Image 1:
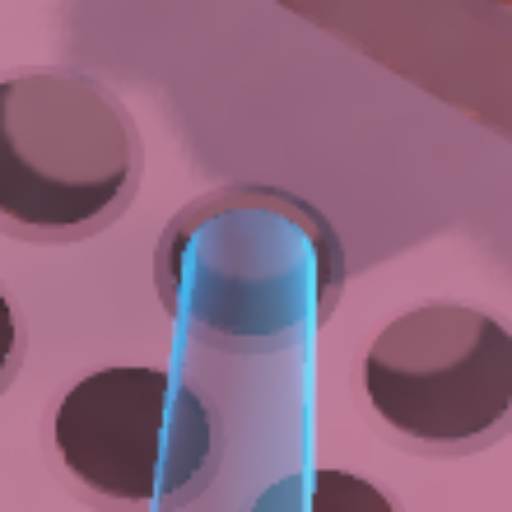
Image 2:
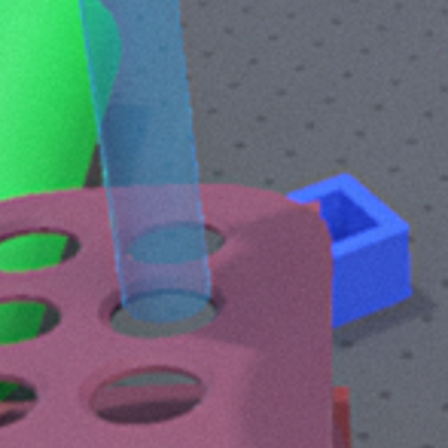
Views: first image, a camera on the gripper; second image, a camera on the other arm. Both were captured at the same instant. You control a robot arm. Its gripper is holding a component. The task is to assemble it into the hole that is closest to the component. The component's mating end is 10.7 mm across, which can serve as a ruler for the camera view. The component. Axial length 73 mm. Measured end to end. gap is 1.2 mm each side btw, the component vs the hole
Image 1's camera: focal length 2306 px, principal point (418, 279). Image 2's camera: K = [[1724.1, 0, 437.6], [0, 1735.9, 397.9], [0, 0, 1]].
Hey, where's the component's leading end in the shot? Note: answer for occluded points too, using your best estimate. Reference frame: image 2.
(167, 303)

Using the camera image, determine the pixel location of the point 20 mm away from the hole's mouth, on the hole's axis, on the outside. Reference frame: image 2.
(141, 154)

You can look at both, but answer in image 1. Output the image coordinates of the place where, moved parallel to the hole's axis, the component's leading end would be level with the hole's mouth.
(250, 262)

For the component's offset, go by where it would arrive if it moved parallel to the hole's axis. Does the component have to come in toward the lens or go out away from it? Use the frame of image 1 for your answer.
out

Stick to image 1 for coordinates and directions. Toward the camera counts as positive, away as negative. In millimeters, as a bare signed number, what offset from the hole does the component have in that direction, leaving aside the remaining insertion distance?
0.8

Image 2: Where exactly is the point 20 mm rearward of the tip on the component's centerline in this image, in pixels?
(148, 151)

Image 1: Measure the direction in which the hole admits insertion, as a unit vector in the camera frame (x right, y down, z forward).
[-0.03, -0.46, 0.89]

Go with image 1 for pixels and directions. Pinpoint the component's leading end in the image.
(250, 262)

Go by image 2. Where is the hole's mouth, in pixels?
(161, 306)

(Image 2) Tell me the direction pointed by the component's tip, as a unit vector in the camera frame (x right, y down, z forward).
[0.03, 0.85, 0.53]

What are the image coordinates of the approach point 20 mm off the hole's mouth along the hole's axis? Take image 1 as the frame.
(241, 394)

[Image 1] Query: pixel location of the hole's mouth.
(249, 271)

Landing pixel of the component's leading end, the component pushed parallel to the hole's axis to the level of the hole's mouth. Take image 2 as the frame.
(167, 304)

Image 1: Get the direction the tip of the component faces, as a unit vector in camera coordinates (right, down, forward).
[-0.03, -0.46, 0.89]

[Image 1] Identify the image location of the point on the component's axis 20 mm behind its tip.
(241, 386)
